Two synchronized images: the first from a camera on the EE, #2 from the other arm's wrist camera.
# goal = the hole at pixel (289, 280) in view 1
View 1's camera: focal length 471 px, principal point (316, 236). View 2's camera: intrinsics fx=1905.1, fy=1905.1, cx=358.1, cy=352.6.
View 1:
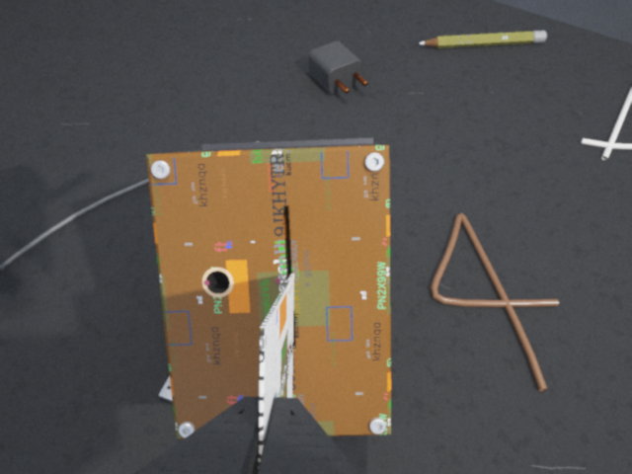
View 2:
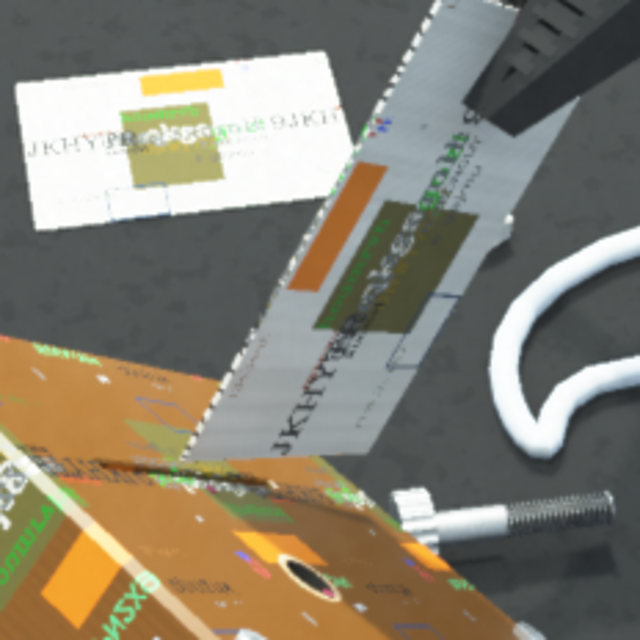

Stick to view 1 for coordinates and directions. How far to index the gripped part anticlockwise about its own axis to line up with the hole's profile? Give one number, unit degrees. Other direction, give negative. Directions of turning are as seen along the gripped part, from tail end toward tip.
3
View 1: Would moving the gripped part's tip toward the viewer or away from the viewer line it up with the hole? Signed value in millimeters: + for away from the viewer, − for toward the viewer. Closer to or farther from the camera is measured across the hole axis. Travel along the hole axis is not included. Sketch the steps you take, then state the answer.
View 1: tip at (291, 345), hole at (289, 280)
View 2: tip at (279, 456), hole at (193, 474)
Let g be the gap along the axis, d the offset away from view 1's camera, and s the offset to the right in view 1
s ≈ 5.9 mm
In view 1 it looks 23.1 mm out along the axis: 0.3 g + 0.95 d - 0.05 s = 23.1
In view 2 it looks 10.8 mm out along the axis: 0.96 g + 0.2 d + 0.17 s = 10.8
Solving: g = 5.4 mm, d = 22.9 mm
So: -22.9
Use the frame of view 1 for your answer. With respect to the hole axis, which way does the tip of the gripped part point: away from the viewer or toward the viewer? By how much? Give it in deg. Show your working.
If it were straight, the gripped part would be seen about 25° from end-on
It's seen about 16° from end-on
Its tail end leans 25 - 16 = 9° toward the viewer, so its tip points away from the viewer
So: Away, 9°
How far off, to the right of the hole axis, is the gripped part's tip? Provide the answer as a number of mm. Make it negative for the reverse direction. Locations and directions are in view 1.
5.9
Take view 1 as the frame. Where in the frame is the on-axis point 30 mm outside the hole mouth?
(281, 308)
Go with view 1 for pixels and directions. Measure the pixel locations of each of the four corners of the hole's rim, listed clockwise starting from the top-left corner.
(282, 207), (288, 207), (295, 348), (290, 348)
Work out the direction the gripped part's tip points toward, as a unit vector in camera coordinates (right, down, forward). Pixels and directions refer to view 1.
[0.02, -0.04, 1.00]
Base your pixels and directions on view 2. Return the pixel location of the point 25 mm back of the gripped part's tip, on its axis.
(349, 335)
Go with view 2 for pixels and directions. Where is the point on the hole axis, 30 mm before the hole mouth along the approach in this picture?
(297, 322)
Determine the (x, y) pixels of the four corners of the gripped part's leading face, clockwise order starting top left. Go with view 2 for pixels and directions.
(184, 459), (359, 451), (363, 454), (188, 462)
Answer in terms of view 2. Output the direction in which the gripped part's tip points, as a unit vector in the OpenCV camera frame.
[-0.48, 0.83, 0.30]
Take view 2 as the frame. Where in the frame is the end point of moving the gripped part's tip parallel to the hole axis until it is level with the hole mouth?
(262, 481)
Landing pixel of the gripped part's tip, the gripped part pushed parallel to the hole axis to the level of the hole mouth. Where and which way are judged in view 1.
(292, 339)
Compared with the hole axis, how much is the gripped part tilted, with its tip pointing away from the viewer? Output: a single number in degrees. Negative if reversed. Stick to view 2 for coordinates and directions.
8
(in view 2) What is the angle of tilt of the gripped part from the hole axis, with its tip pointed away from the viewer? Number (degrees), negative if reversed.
8
